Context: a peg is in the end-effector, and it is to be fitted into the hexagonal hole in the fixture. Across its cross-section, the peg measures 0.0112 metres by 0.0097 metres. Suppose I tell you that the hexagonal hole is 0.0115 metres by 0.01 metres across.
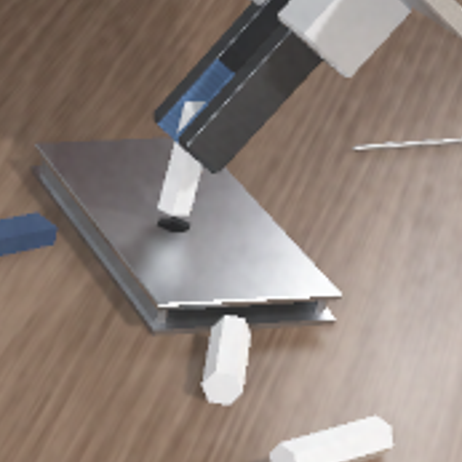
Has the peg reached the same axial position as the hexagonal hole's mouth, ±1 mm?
No
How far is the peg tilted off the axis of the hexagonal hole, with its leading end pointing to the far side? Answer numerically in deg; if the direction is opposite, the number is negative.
0
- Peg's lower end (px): (174, 207)
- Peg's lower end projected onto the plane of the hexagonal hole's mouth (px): (171, 222)
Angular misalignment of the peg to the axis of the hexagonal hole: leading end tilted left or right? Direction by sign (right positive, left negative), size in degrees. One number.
-3
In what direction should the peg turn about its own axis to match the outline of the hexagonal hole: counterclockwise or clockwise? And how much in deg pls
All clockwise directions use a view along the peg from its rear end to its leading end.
Can't tell exactly from this view: probably between 6 degrees clockwise and 29 degrees counterclockwise. I'd look again from closer, or from another side.
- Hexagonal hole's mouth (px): (173, 224)
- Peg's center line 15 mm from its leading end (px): (186, 164)
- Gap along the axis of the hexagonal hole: 5.0 mm
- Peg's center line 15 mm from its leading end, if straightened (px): (183, 163)
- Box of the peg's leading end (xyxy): [158, 200, 190, 215]
